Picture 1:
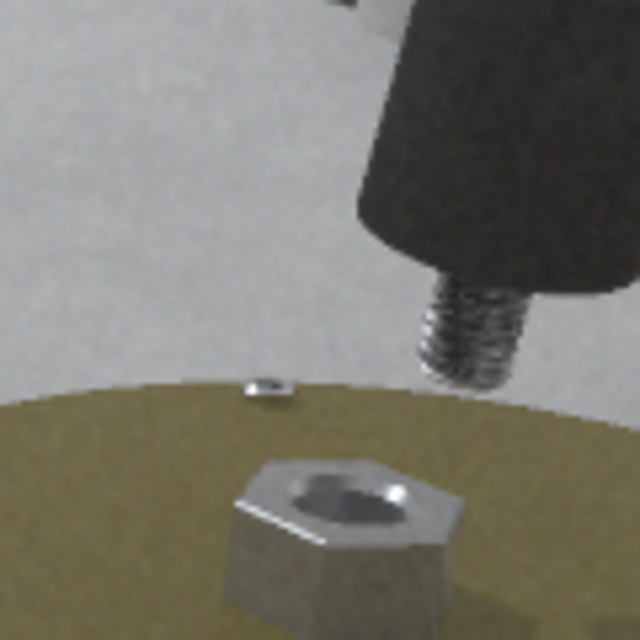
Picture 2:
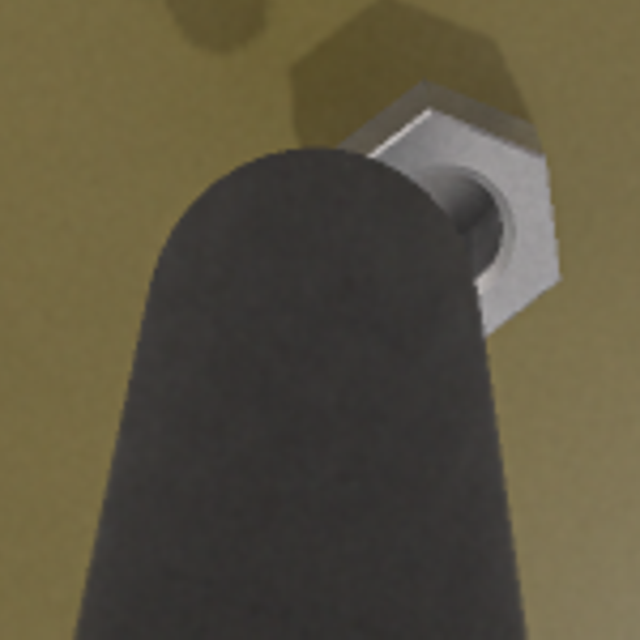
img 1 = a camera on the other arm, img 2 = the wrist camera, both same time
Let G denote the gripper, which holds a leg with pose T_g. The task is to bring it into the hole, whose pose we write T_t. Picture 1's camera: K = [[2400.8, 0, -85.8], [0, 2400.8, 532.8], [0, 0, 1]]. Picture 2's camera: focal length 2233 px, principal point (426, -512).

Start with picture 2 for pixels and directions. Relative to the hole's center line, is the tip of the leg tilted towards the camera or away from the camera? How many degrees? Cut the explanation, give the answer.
away, 8 degrees

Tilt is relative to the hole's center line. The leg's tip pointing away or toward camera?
away

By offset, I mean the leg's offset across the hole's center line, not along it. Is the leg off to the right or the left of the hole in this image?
The left

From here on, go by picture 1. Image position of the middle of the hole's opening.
(351, 499)

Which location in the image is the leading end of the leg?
(460, 371)

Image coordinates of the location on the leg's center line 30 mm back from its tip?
(538, 92)

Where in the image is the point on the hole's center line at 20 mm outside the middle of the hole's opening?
(377, 312)

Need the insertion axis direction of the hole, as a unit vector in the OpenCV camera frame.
[-0.06, 0.92, 0.39]

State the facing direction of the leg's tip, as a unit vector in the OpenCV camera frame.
[-0.14, 0.86, 0.49]

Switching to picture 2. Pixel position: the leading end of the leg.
(314, 282)

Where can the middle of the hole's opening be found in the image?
(445, 234)

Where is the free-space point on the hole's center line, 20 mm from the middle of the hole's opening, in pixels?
(459, 309)

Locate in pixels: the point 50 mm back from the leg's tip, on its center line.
(309, 433)

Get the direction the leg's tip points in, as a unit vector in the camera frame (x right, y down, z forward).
[-0.04, 0.14, 0.99]

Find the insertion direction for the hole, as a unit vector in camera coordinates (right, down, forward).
[-0.05, 0.00, 1.00]

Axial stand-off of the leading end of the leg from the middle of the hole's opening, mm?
12.1 mm

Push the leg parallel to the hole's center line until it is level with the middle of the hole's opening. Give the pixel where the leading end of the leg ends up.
(314, 238)

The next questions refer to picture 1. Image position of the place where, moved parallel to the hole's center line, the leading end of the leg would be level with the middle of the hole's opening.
(444, 480)

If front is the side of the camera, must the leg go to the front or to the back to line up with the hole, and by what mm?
To the front, 9.1 mm.
